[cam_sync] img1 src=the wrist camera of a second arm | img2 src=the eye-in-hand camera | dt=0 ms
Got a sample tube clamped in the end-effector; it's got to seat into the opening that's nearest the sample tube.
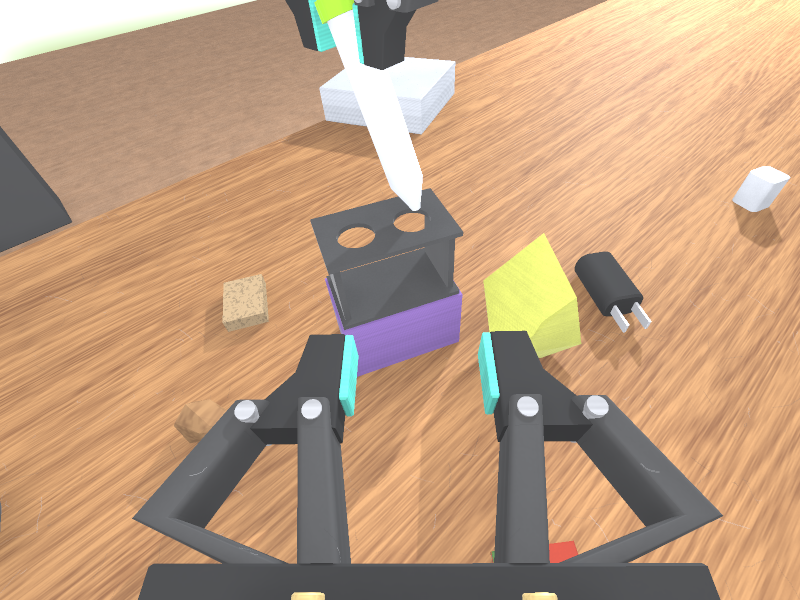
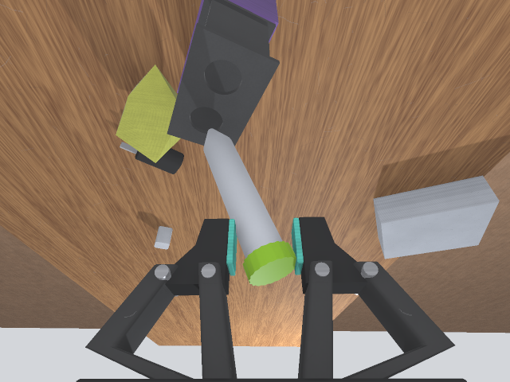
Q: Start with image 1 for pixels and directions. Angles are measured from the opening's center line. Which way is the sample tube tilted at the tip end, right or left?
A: Right
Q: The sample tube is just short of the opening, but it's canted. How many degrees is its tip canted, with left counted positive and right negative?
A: -16°
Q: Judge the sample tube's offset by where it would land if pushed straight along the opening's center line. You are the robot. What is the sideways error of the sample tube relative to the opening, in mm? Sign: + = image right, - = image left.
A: +2.3 mm
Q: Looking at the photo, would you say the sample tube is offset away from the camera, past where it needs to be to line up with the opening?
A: Yes
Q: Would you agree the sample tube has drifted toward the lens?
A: No
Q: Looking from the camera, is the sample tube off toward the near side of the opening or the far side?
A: Far side
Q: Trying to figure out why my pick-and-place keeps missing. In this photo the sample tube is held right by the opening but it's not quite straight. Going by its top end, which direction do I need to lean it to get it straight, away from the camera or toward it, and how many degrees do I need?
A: Toward the camera, 14°
